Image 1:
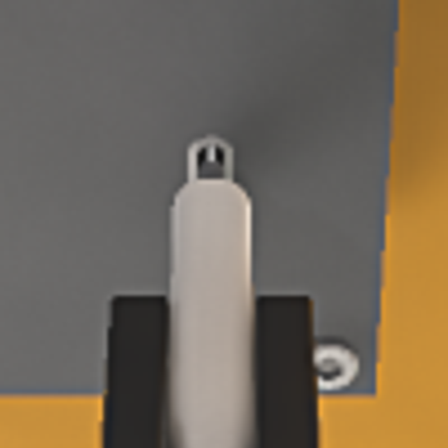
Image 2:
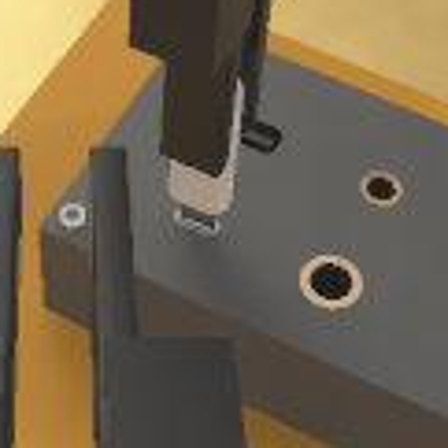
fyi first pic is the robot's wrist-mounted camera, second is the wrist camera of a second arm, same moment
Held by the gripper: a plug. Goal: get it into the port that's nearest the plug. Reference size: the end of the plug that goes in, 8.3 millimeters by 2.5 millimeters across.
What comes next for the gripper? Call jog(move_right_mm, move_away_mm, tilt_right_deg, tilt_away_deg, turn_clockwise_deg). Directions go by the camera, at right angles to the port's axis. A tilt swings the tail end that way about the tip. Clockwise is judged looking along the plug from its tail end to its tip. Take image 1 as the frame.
jog(-0.1, 0.0, 0, 0, 0)
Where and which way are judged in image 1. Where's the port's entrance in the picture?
[210, 180]
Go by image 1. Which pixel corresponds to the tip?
[211, 193]
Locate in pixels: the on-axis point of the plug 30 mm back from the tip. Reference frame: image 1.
[211, 376]
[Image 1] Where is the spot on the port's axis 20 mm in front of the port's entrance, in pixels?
[210, 294]
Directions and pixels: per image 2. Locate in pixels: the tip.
[197, 215]
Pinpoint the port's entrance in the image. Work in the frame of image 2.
[197, 221]
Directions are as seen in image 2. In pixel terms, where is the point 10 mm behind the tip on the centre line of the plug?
[200, 186]
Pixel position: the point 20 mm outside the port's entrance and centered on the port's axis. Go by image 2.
[202, 164]
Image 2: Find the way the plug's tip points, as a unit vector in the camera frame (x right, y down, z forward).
[0.03, 0.59, 0.80]
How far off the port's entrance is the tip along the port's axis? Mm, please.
2 mm
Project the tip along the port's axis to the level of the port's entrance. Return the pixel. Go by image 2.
[196, 221]
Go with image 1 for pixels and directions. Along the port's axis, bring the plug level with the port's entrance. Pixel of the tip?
[212, 179]
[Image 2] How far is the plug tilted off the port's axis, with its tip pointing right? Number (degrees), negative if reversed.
0
